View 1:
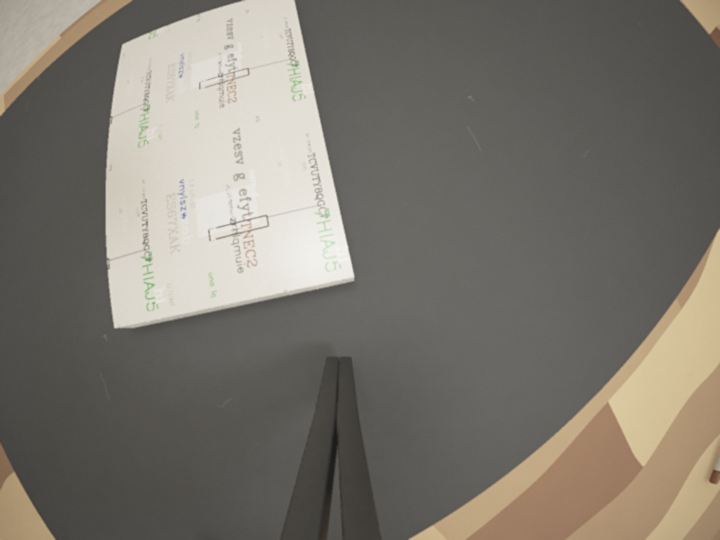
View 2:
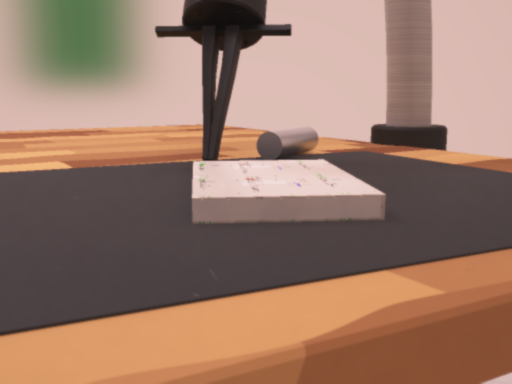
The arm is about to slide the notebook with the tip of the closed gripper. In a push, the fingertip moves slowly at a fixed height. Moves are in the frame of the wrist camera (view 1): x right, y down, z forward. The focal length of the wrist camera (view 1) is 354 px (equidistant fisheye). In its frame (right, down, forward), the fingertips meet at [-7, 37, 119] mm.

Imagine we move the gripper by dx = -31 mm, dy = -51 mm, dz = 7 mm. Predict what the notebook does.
It slides along with almost no turn.

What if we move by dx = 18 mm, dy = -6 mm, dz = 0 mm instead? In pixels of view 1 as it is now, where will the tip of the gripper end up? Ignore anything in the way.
[390, 359]

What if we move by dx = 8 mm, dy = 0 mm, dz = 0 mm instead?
[363, 375]
